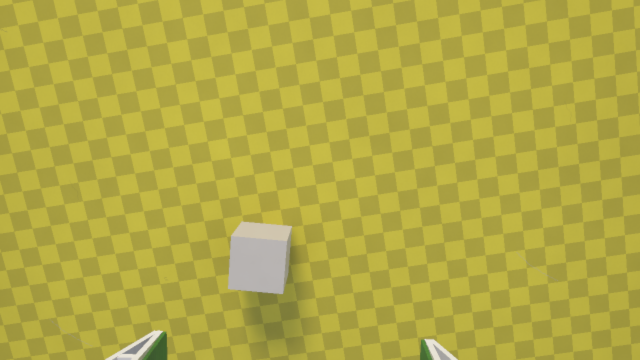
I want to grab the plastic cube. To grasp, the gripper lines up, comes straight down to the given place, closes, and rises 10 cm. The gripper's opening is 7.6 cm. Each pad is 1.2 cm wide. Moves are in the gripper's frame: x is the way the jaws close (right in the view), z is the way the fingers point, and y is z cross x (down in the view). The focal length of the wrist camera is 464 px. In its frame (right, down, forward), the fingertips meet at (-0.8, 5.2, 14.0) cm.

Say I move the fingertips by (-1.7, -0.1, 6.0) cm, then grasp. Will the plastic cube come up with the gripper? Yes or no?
Yes

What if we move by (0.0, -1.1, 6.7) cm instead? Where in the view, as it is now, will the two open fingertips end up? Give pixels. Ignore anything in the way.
(220, 247) and (392, 251)

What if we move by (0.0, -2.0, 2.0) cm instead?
(186, 263) and (411, 270)
